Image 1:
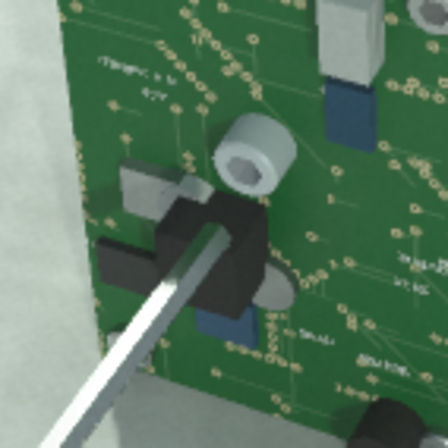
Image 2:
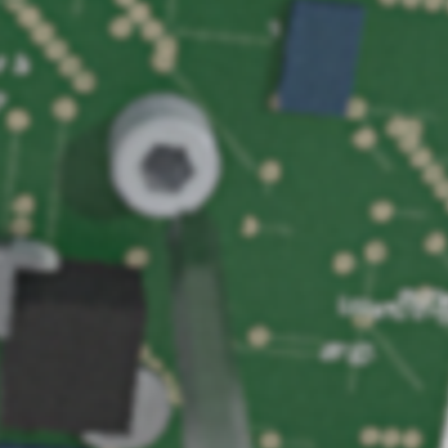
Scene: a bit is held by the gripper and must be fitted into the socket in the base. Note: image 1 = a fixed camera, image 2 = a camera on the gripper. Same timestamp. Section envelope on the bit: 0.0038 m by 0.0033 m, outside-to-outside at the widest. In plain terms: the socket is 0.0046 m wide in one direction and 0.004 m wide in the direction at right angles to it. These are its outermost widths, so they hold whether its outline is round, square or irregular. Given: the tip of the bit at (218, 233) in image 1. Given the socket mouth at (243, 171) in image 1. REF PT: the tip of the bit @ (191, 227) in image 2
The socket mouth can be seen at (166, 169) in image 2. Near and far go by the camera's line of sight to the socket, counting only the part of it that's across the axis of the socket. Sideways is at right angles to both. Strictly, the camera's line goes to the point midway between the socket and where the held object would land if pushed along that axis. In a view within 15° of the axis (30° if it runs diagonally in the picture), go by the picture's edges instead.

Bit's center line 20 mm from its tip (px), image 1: (127, 356)
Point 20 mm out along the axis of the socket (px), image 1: (163, 290)
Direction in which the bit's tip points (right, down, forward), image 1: [0.50, -0.56, 0.65]
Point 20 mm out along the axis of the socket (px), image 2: (187, 277)
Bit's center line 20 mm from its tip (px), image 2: (205, 347)
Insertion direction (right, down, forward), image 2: [-0.06, -0.38, 0.92]
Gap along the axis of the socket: 9.2 mm
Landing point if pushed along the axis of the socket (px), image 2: (181, 180)
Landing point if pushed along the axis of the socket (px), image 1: (254, 179)

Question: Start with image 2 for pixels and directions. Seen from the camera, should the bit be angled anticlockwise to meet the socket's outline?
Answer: No

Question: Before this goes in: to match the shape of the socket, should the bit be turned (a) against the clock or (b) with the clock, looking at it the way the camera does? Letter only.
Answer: b

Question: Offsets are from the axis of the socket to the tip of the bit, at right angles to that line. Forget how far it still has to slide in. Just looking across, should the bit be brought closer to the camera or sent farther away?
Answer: closer

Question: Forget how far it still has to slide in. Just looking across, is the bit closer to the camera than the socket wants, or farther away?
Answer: farther away

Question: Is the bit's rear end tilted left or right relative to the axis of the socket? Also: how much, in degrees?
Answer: Left, 2.1 degrees

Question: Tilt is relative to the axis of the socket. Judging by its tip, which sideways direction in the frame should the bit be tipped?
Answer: Left

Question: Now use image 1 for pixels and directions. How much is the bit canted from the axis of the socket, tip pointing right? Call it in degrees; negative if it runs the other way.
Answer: 2.0

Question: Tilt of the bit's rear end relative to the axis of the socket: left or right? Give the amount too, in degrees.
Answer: Left, 2.0 degrees

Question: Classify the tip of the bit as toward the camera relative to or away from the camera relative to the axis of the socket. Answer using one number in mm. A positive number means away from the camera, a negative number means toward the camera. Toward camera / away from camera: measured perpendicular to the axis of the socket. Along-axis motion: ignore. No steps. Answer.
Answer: 0.1
